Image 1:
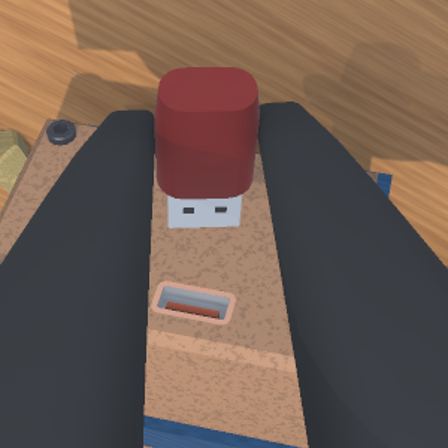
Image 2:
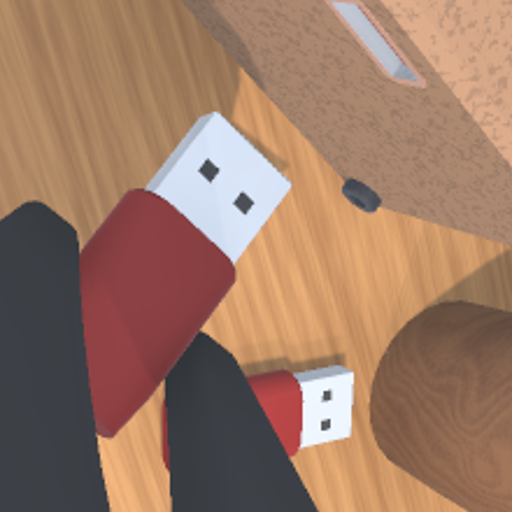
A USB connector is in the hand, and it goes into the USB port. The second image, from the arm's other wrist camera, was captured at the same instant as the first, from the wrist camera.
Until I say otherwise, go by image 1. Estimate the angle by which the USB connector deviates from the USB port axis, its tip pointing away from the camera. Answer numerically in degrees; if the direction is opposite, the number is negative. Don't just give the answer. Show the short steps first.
If it were straight, the USB connector would be seen about 39° from end-on
It's seen about 31° from end-on
Its back end leans 39 - 31 = 8° closer to the camera, so its tip points farther from the camera
Answer: 8

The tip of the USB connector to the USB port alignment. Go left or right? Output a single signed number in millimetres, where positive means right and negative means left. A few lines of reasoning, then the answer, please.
Tip at (203, 216), USB port at (193, 302)
Gap along the axis ≈ 16.7 mm
Pushed straight in, it lands at (206, 274)
Its miss has a component of 14.6 px right
Scale that way ≈ 5.56 px/mm
Offset = 14.6 / 5.56 = 2.6 mm
Answer: -2.6

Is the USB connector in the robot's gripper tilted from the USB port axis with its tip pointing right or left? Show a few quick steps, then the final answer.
Tip at (203, 216)
30 mm back along its center line: (207, 109)
If it were straight, that would be at (196, 87)
The difference has a component of 9.1 px right
At about 6.87 px/mm, that's 9.1 / 6.87 = 1.3 mm
Its back end leans asin(1.3 / 30) = 2° that way, so its tip points left
Answer: Left

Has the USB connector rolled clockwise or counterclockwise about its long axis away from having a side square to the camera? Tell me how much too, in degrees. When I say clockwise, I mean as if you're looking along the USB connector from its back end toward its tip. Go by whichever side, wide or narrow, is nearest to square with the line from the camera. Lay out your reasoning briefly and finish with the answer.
Across its tip, its midline runs from (167, 217) to (238, 215)
Square to the camera, that would run from (167, 215) to (238, 217)
So it's rolled about 4° counterclockwise
Answer: 4 deg counterclockwise

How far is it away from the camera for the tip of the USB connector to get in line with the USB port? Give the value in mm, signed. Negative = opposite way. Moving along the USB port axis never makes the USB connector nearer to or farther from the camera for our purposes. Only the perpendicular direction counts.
-6.0

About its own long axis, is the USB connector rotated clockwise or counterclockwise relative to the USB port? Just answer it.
Counterclockwise

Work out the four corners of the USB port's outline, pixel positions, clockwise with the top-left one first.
(163, 285), (230, 297), (224, 320), (156, 307)

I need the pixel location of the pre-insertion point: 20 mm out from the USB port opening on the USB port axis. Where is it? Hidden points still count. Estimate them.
(188, 233)

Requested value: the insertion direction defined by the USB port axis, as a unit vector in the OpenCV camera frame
[0.00, 0.65, 0.76]

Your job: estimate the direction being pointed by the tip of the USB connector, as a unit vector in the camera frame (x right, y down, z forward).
[-0.06, 0.53, 0.84]

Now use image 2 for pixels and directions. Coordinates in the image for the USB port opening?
(375, 41)

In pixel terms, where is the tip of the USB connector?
(247, 150)

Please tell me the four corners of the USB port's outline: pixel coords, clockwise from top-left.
(330, 0), (358, 4), (420, 81), (392, 76)

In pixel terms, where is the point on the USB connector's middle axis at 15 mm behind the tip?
(168, 254)

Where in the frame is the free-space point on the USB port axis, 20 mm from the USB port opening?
(266, 188)

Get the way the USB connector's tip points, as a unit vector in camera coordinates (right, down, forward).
[0.57, -0.79, 0.23]

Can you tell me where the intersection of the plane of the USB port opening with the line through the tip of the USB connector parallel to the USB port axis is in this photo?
(335, 31)
